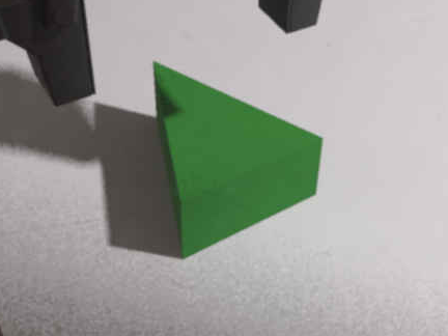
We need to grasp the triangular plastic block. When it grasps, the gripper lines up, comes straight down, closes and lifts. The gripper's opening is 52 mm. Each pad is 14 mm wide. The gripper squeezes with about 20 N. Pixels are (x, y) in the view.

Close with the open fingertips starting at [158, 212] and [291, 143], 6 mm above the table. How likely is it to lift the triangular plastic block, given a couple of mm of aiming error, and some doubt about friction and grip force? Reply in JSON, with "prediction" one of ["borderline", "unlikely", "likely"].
{"prediction": "likely"}
